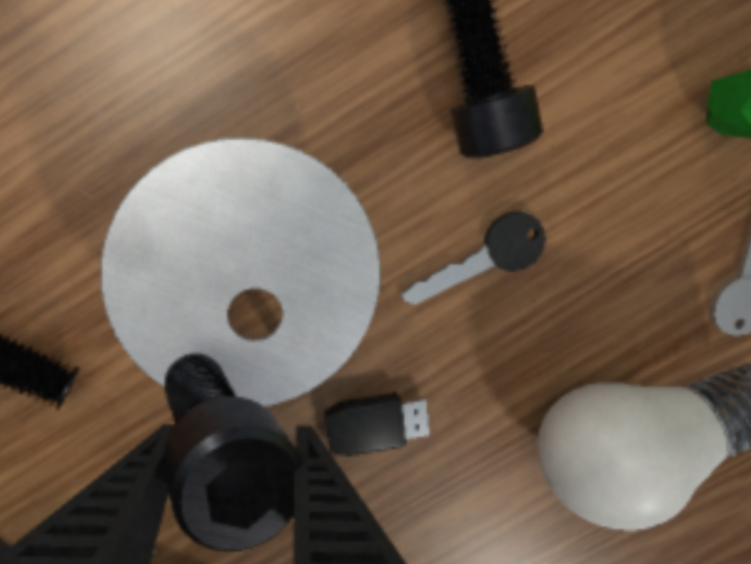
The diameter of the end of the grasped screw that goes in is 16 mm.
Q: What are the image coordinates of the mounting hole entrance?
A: (255, 315)
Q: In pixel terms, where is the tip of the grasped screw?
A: (193, 380)
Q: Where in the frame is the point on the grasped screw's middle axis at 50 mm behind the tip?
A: (234, 475)
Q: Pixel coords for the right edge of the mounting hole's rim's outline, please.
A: (282, 314)
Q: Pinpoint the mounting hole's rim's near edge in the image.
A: (255, 288)
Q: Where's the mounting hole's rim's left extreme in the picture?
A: (227, 315)
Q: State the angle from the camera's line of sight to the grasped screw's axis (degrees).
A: 23°
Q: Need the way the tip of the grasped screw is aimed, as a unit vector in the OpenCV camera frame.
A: [-0.27, -0.22, 0.94]
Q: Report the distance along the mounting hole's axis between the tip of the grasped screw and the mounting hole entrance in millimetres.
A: 23.7 mm
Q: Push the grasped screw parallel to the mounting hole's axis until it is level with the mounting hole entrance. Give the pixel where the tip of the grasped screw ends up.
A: (197, 347)
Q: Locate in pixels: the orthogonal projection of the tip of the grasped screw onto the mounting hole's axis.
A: (259, 343)
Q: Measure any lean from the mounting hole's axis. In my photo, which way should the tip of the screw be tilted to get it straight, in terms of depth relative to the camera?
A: Toward the camera
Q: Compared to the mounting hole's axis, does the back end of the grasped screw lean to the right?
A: yes
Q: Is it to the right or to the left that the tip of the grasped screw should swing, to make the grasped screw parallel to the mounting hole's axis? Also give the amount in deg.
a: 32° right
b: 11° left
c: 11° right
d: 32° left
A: c
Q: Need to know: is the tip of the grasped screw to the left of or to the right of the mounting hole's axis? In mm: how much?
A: left, 17.1 mm
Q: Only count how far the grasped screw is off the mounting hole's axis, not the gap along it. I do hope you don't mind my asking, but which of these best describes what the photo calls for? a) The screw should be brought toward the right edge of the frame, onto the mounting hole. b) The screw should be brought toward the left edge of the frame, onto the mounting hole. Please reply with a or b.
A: a
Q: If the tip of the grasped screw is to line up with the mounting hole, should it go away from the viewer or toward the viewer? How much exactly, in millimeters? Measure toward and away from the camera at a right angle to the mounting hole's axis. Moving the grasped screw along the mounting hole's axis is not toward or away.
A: toward, 10.2 mm
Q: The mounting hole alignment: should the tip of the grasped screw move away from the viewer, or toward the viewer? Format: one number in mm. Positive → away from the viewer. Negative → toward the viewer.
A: -10.2
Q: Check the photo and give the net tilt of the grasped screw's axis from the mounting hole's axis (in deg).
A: 12°
